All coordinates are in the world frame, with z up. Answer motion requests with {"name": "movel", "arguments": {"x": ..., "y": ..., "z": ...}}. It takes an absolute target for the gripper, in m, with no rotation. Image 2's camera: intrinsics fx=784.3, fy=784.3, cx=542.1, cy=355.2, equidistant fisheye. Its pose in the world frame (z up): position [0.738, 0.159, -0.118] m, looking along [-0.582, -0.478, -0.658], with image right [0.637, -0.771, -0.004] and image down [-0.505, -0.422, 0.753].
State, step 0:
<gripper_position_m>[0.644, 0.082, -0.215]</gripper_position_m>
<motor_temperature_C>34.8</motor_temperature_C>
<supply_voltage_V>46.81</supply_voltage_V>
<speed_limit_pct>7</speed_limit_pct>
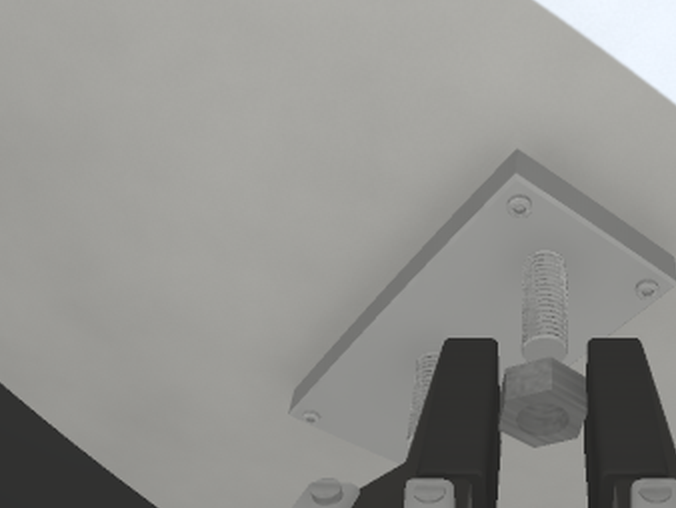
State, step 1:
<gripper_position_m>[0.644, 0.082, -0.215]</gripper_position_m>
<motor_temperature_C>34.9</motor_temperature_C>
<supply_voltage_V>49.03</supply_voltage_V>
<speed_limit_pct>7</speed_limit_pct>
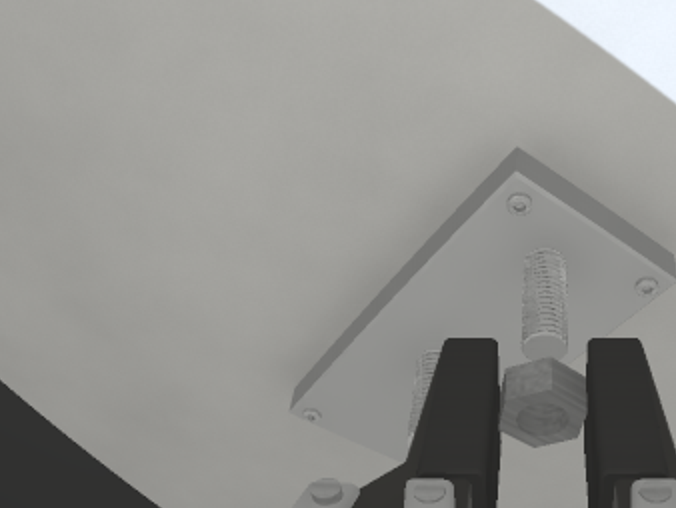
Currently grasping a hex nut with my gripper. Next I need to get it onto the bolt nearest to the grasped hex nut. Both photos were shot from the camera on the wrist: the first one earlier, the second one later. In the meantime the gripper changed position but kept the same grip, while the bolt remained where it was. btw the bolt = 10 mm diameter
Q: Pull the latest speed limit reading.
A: 7%
